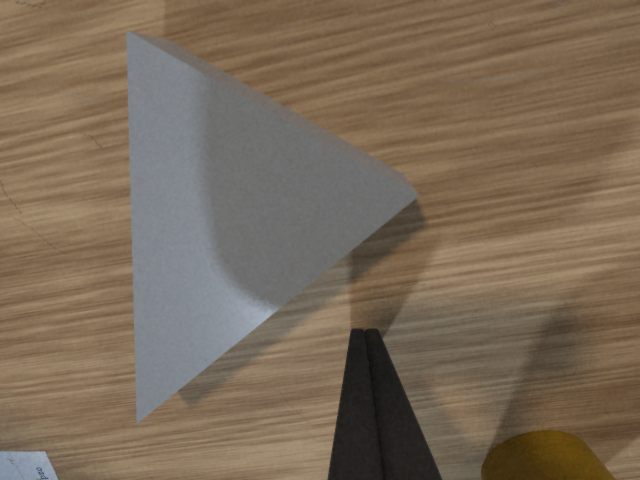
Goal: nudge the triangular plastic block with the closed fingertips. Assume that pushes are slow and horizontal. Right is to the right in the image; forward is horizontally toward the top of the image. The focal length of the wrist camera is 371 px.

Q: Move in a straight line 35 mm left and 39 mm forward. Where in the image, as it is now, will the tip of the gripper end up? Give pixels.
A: (254, 240)

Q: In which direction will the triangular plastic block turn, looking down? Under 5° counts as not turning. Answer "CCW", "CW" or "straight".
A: straight

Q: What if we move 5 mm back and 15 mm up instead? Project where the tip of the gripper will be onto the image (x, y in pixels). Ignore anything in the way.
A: (367, 390)

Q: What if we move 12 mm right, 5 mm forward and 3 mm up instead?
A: (400, 341)

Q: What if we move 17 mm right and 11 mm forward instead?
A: (418, 320)
